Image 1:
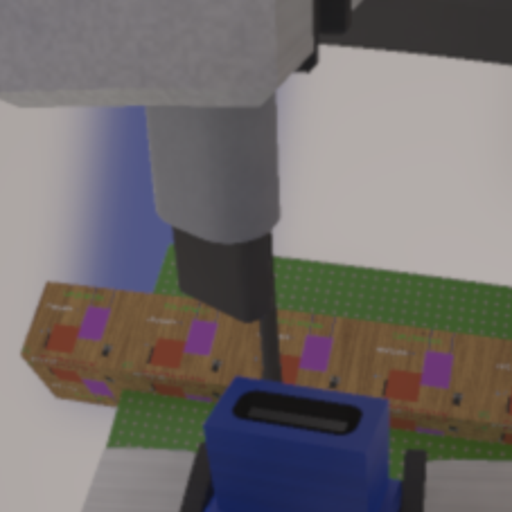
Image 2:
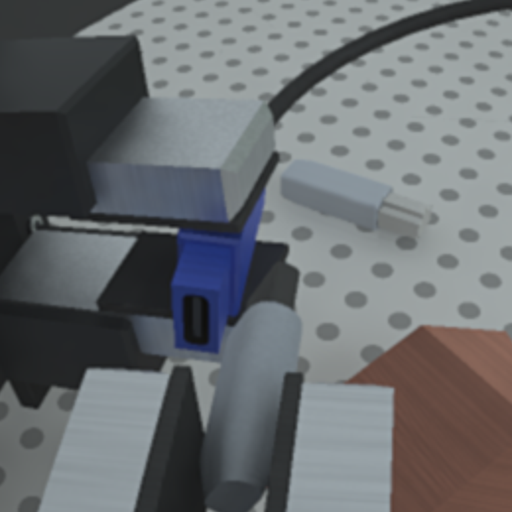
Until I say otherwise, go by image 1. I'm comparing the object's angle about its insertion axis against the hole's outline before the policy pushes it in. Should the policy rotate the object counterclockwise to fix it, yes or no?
Yes.
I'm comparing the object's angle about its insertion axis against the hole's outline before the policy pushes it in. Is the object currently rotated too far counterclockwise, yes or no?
No.
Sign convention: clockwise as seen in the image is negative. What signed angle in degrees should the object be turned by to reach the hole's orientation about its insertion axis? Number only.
24
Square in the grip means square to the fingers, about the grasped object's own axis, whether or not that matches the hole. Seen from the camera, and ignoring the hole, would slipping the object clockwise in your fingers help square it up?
No
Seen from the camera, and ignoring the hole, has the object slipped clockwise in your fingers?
Yes
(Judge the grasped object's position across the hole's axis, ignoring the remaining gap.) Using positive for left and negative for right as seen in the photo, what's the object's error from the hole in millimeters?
+5.5 mm
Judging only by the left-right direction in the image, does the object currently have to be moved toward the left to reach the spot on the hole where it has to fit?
No
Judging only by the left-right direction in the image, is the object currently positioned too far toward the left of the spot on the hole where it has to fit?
Yes
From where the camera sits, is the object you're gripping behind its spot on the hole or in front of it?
Behind
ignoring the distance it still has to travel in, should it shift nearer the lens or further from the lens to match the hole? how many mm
nearer the lens, 15.8 mm
